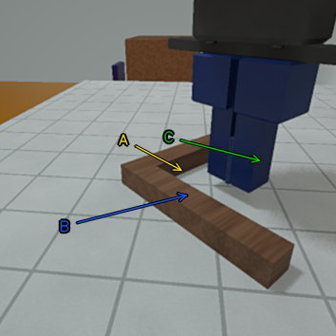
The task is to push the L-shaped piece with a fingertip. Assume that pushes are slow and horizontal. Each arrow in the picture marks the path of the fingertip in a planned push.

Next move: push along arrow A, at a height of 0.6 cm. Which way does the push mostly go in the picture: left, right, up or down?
right

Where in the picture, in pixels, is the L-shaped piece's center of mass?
[193, 176]

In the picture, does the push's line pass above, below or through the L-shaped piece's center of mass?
Through it

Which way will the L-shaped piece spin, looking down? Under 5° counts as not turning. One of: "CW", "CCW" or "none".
none
